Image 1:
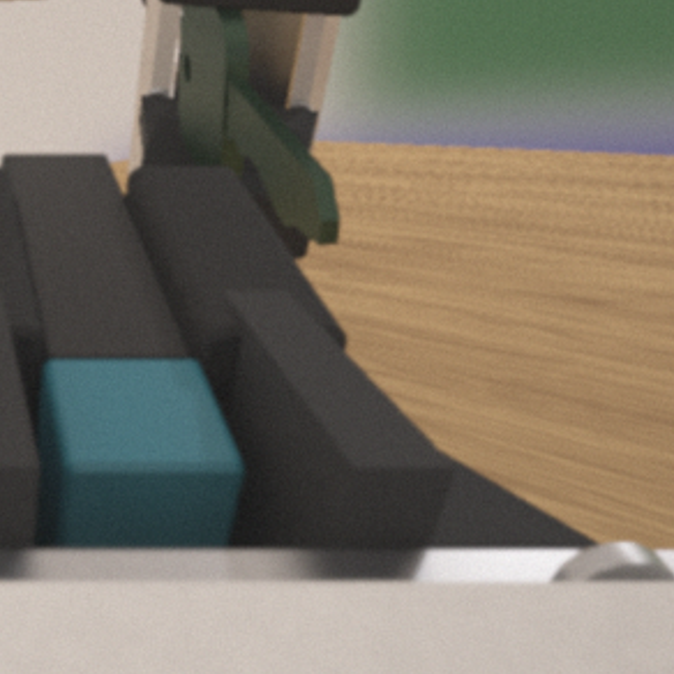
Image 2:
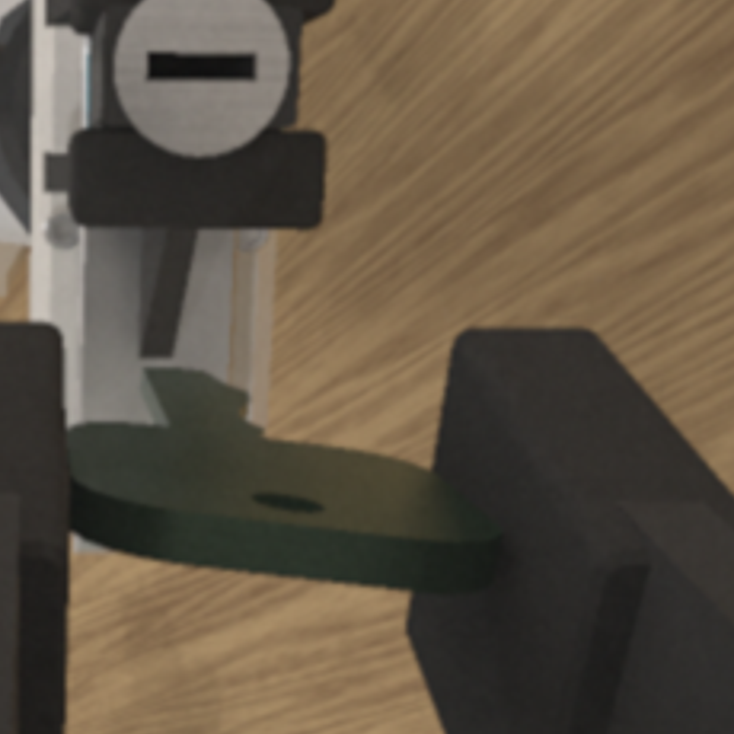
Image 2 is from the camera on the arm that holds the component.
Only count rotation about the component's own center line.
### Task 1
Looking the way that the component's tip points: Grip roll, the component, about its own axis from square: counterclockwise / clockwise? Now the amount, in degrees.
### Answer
Clockwise, 6°

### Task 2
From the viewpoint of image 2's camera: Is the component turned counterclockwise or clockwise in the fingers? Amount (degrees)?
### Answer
Clockwise, 6°

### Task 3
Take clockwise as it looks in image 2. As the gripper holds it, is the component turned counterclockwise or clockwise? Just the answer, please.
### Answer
Clockwise

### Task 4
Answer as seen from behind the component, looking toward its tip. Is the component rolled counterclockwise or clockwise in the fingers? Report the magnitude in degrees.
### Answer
Clockwise, 6°
